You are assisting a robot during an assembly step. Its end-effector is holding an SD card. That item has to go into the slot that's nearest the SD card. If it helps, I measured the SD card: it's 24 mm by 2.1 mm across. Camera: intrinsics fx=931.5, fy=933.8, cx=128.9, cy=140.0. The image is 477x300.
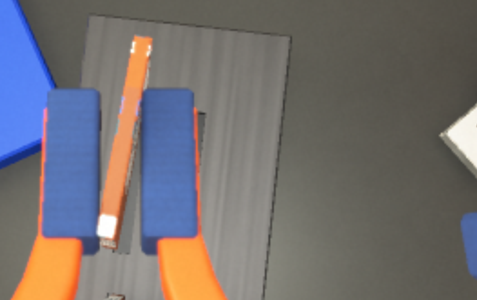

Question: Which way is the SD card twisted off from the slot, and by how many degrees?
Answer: Clockwise, 4°

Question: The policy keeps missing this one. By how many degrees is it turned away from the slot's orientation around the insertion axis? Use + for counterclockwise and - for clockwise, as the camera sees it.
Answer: -4°

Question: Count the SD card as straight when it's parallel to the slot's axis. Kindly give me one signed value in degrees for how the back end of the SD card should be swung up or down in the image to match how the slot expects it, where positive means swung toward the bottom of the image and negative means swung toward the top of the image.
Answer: +3°

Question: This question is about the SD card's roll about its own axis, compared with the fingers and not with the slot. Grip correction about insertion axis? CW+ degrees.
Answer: -11°

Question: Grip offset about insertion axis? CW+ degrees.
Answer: +11°

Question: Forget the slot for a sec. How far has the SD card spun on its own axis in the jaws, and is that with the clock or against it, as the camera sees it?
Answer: 11 degrees with the clock

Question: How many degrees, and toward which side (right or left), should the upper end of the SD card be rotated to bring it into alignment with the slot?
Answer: 3° to the left

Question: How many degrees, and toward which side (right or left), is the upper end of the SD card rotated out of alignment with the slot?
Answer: 3° to the right

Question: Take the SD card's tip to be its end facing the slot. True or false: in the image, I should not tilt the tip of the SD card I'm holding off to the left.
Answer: True
